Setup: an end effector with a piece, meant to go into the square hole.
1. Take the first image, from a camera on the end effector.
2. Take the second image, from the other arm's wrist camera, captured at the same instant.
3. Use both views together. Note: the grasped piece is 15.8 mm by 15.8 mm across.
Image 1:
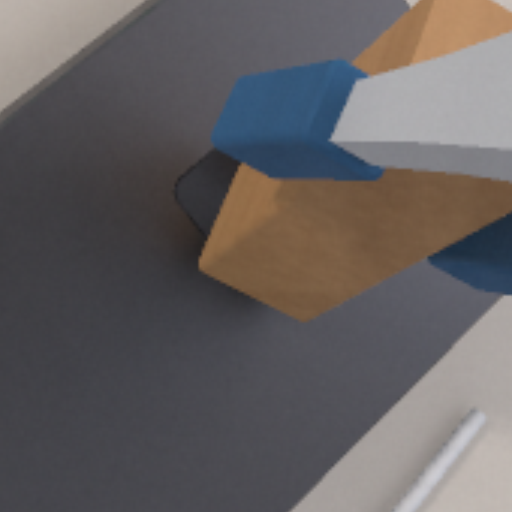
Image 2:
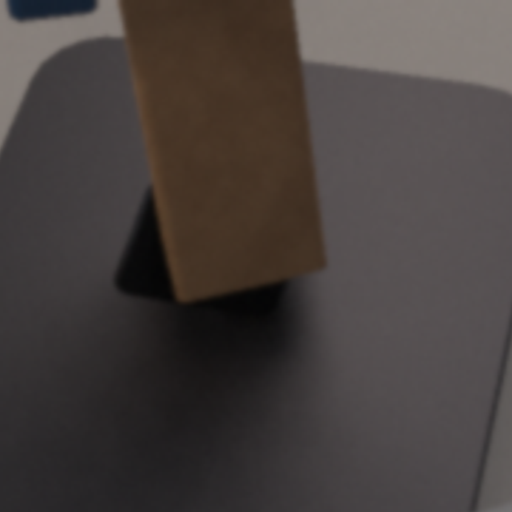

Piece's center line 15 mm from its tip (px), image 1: (324, 206)
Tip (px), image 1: (274, 241)
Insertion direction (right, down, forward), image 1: [-0.42, 0.01, 0.91]
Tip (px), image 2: (242, 250)
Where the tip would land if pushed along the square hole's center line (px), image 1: (264, 240)
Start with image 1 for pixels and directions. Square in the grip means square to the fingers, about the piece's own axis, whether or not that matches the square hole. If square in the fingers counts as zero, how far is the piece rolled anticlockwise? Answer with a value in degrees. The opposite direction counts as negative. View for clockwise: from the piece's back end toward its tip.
-4
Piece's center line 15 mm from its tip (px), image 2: (221, 119)
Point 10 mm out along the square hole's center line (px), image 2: (214, 175)
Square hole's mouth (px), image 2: (211, 245)
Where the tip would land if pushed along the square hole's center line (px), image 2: (241, 273)
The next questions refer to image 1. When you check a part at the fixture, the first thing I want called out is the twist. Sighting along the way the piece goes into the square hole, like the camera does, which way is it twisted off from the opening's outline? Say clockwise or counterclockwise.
counterclockwise
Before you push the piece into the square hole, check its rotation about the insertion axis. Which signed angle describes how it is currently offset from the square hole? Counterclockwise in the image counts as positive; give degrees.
+22°
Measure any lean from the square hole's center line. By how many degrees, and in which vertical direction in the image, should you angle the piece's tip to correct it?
18° up
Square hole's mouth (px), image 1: (264, 199)
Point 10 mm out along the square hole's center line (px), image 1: (295, 199)
